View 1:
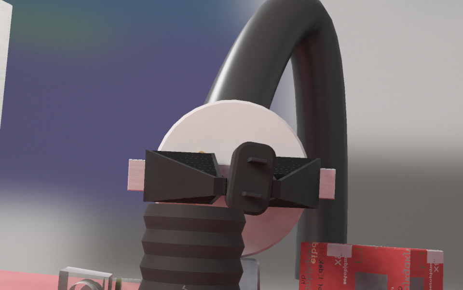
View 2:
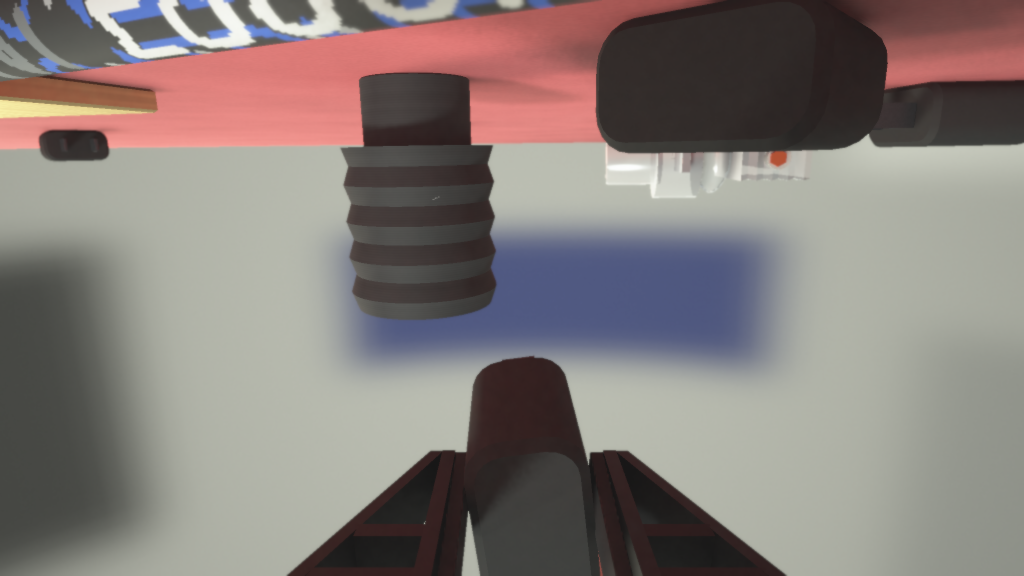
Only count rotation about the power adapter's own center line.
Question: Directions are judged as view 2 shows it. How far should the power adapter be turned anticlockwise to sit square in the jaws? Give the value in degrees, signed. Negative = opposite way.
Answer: -7
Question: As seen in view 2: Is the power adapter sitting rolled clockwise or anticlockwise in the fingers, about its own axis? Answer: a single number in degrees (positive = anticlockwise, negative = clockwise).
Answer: +7
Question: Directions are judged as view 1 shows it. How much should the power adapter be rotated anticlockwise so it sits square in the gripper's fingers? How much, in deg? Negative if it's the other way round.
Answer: +7
